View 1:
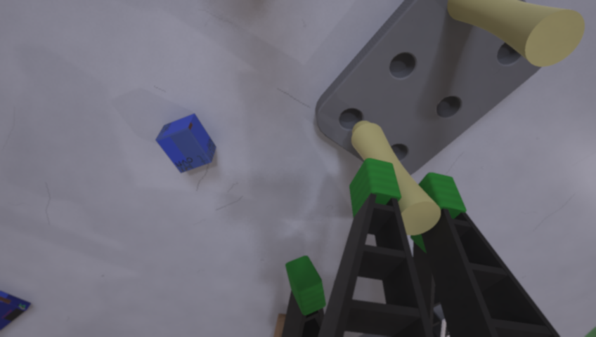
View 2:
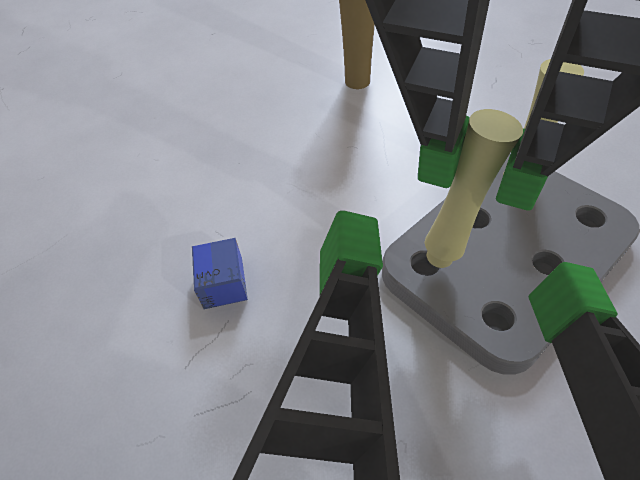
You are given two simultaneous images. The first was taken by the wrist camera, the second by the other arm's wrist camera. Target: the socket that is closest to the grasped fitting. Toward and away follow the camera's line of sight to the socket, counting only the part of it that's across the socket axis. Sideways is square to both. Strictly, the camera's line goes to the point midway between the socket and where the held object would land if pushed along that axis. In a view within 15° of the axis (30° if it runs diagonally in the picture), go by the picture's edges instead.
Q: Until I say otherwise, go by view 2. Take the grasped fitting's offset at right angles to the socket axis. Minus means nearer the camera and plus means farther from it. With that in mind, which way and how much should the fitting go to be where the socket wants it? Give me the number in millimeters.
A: +1 mm
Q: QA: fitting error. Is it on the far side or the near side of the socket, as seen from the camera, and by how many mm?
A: Near side, 1 mm
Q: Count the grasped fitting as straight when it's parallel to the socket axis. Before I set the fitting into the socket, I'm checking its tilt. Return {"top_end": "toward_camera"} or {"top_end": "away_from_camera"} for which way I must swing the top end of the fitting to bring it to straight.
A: {"top_end": "toward_camera"}
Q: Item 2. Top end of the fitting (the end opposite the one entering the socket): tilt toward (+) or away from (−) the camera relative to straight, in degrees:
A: -3°
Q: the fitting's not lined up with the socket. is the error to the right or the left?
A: to the right
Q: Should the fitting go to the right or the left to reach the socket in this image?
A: The left
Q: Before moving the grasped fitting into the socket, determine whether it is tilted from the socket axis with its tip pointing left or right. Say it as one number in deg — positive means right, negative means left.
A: -6
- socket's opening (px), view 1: (350, 119)
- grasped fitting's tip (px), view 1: (362, 129)
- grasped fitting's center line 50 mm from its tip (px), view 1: (410, 206)
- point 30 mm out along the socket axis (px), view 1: (364, 158)
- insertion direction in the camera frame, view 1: [-0.04, -0.59, 0.80]
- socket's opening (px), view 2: (425, 263)
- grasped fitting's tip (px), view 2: (439, 257)
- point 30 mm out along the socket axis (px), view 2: (437, 206)
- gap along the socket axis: 6 mm
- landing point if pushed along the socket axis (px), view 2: (436, 267)
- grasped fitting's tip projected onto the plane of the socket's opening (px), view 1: (359, 122)
